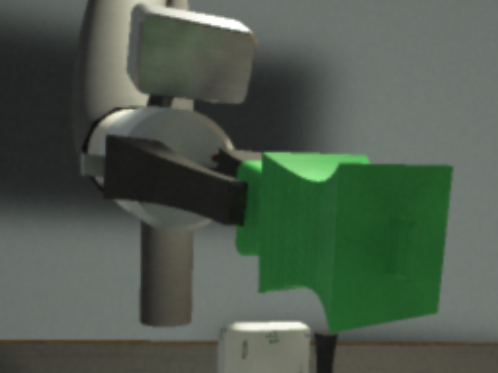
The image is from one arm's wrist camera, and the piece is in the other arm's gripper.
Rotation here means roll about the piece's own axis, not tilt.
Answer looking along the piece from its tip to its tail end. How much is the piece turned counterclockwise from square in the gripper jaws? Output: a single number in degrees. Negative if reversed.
4.5

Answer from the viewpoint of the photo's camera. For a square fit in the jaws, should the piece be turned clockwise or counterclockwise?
clockwise

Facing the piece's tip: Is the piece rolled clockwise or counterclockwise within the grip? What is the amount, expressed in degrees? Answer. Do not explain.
counterclockwise, 4.5 degrees
